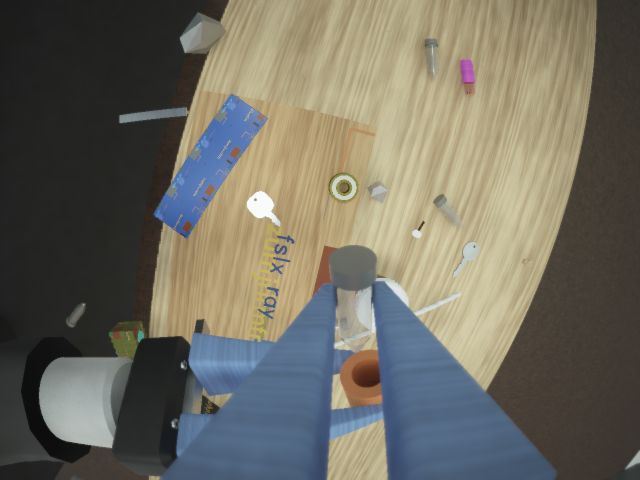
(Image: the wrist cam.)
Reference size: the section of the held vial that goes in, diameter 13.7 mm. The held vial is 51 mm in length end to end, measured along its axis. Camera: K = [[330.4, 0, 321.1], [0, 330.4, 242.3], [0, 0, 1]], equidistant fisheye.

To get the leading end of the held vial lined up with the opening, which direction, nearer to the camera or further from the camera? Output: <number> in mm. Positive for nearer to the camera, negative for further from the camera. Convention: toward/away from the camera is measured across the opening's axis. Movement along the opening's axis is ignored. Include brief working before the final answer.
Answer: Leading end at [356, 349], opening at [368, 372]
Gap along the axis ≈ 13.8 mm
Pushed straight in, it lands at [360, 365]
Its miss has a component of 9.2 px further from the camera
Scale that way ≈ 1.78 px/mm
Offset = 9.2 / 1.78 = 5.2 mm
So: 5.2

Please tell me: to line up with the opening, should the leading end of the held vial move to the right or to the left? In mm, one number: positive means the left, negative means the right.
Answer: -2.7

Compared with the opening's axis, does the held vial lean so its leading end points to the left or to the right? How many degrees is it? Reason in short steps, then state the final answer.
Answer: Leading end at [356, 349]
50 mm back along its center line: [352, 261]
If it were straight, that would be at [333, 266]
The difference has a component of 20.3 px to the right
At about 2.96 px/mm, that's 20.3 / 2.96 = 6.9 mm
Its back end leans asin(6.9 / 50) = 8° that way, so its leading end points to the left
So: left, 8°

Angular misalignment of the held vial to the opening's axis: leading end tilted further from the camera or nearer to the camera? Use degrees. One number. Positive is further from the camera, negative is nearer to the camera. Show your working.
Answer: If it were straight, the held vial would be seen about 35° from end-on
It's seen about 36° from end-on
Its back end leans 36 - 35 = 1° further from the camera, so its leading end points nearer to the camera
So: -1

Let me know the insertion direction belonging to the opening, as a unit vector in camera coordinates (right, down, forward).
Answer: [0.22, 0.78, 0.58]

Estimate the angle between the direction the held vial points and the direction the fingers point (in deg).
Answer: 74°

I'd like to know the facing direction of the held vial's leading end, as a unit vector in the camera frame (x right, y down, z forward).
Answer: [0.09, 0.82, 0.57]
